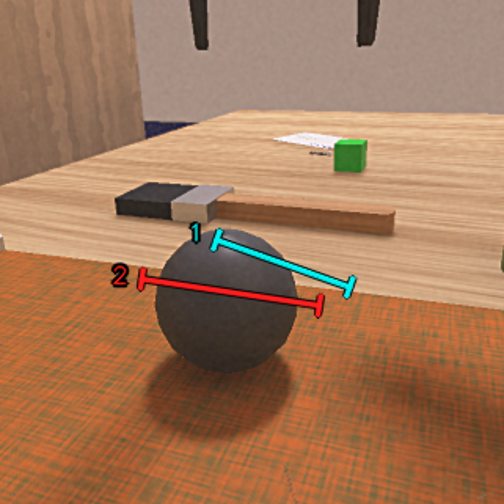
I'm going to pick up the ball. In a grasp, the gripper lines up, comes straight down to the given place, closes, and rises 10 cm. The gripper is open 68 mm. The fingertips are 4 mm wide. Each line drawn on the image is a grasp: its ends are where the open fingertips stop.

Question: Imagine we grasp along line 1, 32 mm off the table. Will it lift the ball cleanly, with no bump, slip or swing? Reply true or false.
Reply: false
